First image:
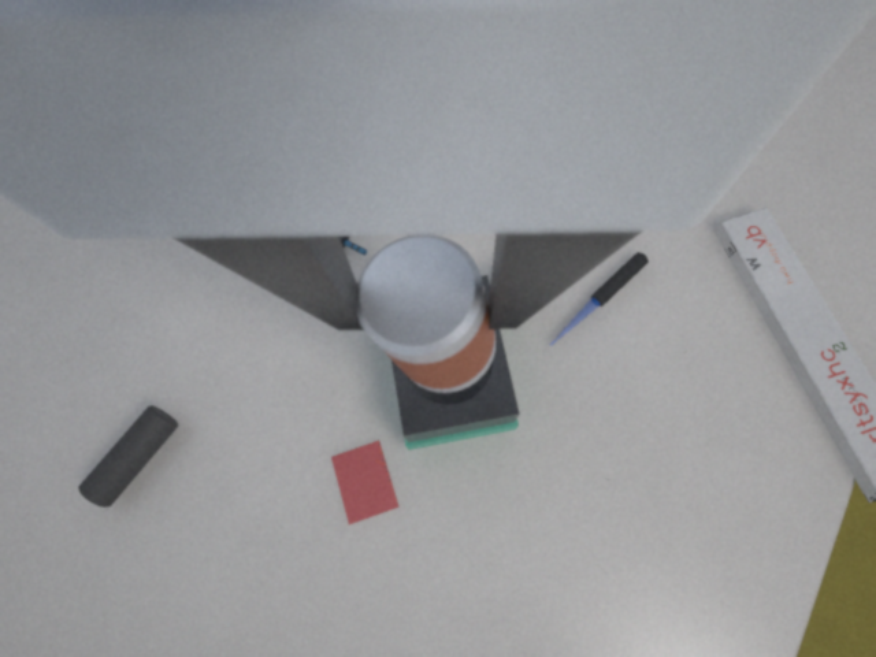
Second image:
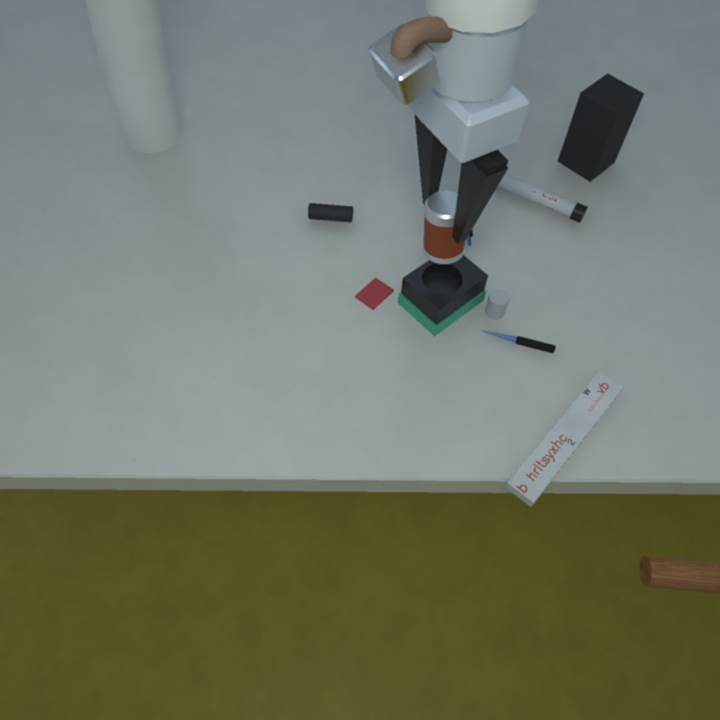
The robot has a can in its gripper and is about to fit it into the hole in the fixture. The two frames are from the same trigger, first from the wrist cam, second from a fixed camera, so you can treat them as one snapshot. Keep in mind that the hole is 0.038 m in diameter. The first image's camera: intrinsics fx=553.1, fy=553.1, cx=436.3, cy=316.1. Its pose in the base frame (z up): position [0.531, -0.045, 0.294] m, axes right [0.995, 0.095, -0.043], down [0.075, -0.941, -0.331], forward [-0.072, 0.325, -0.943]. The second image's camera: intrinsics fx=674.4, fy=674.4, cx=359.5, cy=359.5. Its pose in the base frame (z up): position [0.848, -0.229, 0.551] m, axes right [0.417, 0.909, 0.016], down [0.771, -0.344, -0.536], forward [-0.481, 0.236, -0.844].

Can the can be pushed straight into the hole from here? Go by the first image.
No. Tilt the can's upper end 7° to the right, pivoting on its bottom. Move the can 4.5 mm toward the top of the picture. Then slide it straight in.
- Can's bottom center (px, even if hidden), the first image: [446, 344]
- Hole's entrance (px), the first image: [448, 360]
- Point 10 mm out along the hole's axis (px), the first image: [447, 354]
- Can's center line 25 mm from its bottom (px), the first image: [434, 322]
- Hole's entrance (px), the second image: [442, 278]
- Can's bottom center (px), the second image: [443, 251]
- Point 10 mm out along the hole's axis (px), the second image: [443, 271]
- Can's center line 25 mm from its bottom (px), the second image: [445, 229]
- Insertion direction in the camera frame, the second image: [-0.02, 0.54, 0.84]
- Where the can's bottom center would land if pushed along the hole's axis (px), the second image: [438, 280]
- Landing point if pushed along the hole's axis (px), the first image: [449, 370]
